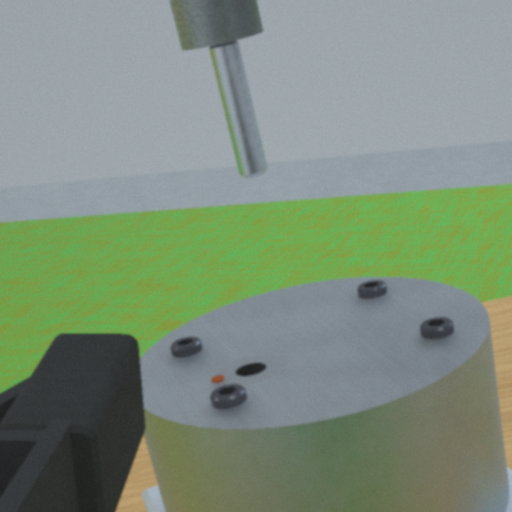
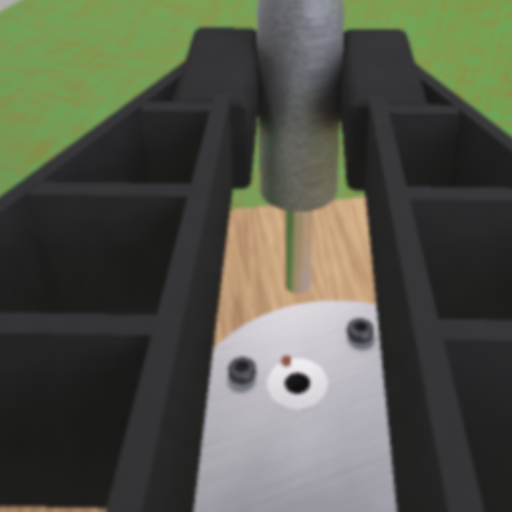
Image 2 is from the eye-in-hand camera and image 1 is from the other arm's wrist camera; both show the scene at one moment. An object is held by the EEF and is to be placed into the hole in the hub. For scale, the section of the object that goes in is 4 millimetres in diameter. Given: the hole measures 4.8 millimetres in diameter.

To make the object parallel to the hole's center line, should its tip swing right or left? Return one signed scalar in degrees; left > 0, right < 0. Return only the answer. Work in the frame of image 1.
2

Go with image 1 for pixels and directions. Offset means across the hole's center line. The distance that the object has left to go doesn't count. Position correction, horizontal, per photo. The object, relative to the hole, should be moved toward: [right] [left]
Left

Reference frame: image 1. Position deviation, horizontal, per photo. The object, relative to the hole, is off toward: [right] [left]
Right
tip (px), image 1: (254, 175)
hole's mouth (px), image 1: (250, 369)
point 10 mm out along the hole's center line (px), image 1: (236, 307)
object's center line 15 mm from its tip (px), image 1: (228, 64)
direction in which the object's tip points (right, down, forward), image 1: [0.20, 0.90, 0.39]
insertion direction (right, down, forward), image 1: [0.18, 0.89, 0.41]
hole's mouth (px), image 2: (297, 383)
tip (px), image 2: (297, 287)
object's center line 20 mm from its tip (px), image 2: (298, 176)
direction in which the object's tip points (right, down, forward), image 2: [0.00, 0.90, 0.44]
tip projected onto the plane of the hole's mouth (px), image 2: (299, 415)
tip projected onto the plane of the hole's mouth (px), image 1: (293, 362)
